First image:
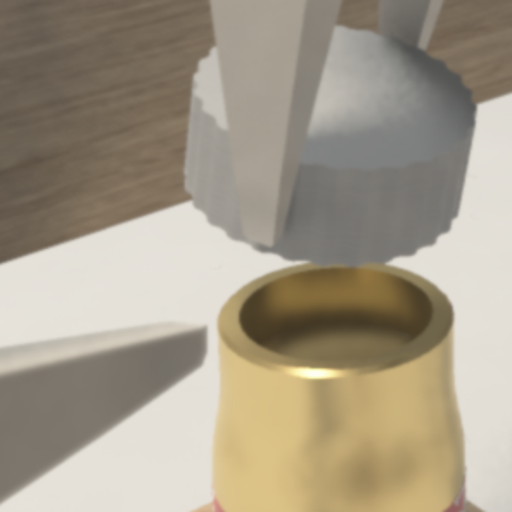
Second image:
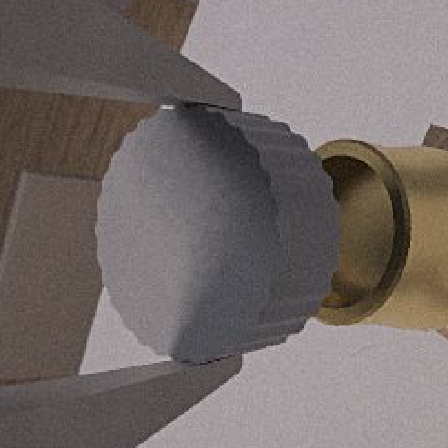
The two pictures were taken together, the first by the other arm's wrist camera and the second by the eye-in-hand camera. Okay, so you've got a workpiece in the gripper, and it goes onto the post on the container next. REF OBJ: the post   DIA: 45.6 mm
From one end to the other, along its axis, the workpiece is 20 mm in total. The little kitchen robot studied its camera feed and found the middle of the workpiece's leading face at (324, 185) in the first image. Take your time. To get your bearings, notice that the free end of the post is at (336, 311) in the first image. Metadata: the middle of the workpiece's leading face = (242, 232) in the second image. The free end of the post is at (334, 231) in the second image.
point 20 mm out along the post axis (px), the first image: (334, 218)
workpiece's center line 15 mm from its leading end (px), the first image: (334, 116)
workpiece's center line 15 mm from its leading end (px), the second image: (195, 233)
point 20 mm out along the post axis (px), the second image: (272, 226)
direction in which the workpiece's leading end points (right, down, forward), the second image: [0.48, 0.00, 0.88]
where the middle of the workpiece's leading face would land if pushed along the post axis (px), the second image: (330, 238)
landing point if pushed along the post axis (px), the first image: (327, 314)
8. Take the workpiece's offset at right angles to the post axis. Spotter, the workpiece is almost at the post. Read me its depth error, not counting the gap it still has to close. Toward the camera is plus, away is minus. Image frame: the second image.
-1 mm
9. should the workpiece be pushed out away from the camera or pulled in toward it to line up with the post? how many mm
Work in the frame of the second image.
pulled in toward the camera, 1 mm
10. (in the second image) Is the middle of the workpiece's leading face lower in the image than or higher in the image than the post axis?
lower
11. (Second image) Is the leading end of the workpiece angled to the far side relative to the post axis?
yes
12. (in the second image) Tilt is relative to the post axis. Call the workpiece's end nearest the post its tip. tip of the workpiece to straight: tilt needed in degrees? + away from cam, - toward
-11°
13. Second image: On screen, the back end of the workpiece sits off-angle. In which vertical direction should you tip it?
Up
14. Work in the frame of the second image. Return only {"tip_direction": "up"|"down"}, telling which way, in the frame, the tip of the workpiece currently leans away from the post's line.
{"tip_direction": "up"}
